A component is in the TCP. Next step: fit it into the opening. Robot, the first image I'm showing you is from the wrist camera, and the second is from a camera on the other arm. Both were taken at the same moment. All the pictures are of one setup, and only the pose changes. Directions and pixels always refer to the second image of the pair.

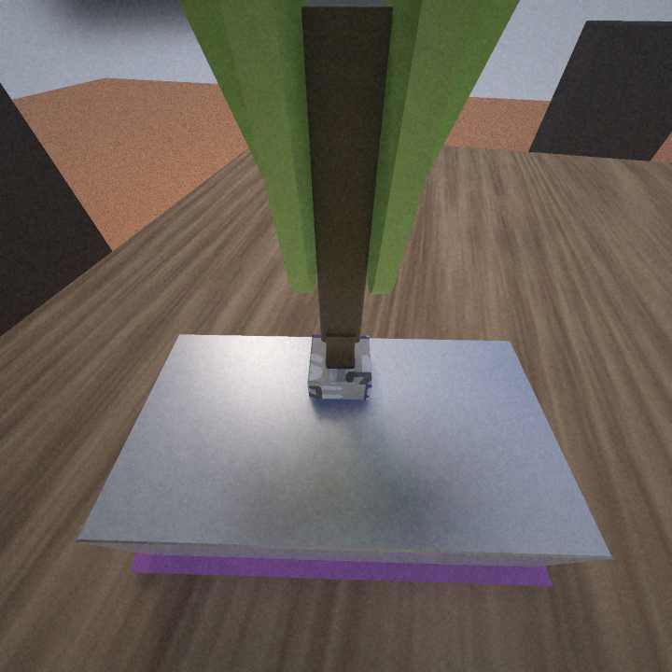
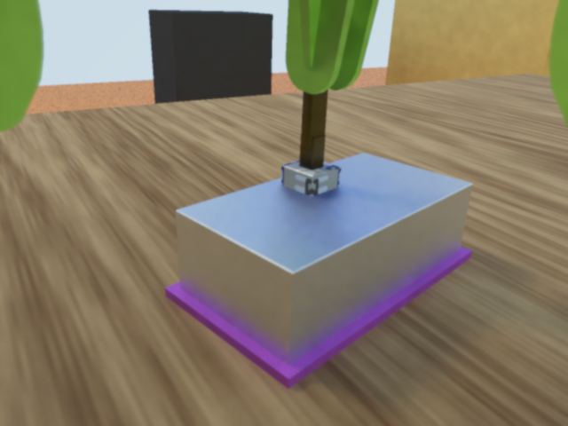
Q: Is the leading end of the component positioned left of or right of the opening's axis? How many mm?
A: 0 mm
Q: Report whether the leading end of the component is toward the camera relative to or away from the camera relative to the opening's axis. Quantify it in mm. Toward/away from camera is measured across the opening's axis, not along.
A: 0 mm
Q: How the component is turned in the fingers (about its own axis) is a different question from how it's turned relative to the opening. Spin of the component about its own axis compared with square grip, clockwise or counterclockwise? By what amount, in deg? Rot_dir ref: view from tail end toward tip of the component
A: 0 degrees
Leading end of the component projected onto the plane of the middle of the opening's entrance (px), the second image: (311, 165)

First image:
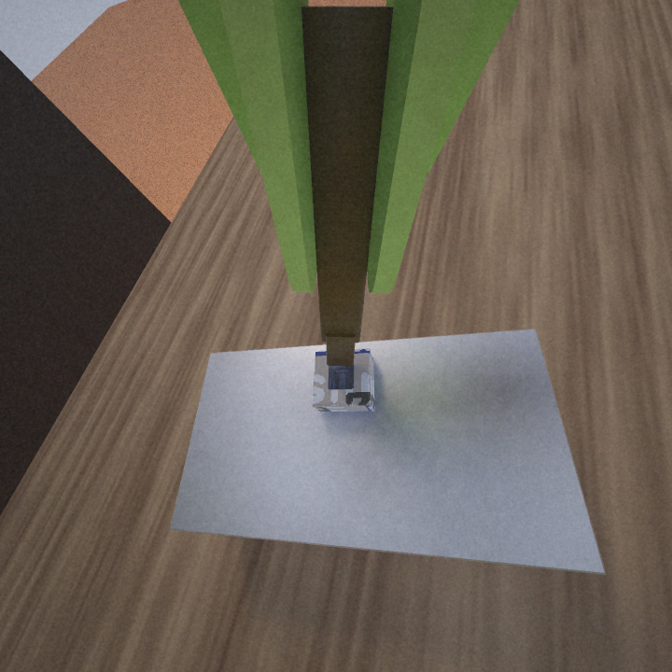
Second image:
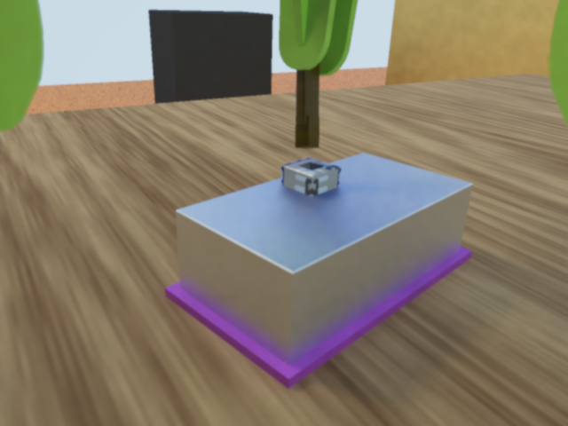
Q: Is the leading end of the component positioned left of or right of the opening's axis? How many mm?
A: Left, 2 mm
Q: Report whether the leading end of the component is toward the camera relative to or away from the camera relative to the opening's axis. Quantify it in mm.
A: Away, 3 mm
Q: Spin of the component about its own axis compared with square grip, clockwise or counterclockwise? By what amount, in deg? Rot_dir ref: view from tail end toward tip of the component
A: 0 degrees
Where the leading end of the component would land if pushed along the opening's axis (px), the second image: (306, 162)

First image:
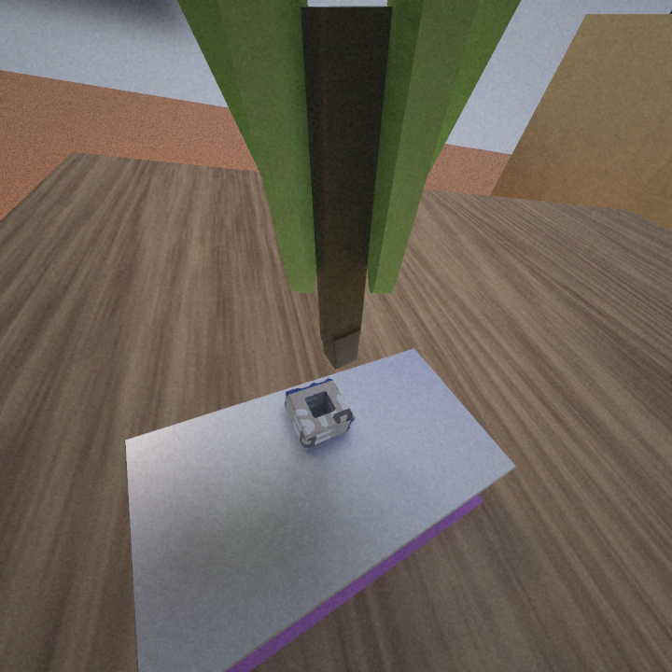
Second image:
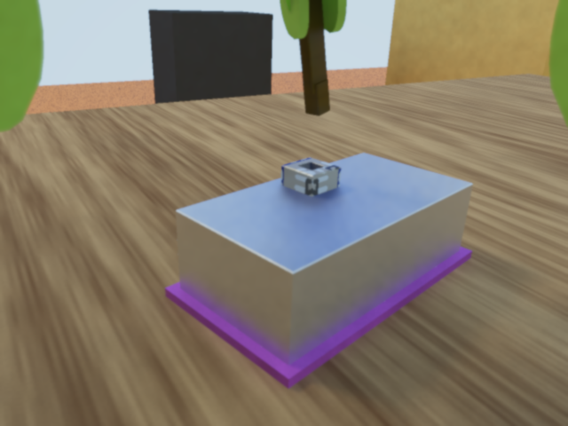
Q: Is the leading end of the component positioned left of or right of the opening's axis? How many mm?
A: Right, 1 mm
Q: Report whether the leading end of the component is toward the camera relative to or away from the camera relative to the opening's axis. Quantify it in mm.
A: Away, 3 mm
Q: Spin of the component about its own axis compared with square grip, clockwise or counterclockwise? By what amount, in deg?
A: Counterclockwise, 31 degrees
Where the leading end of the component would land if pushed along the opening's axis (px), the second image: (314, 163)
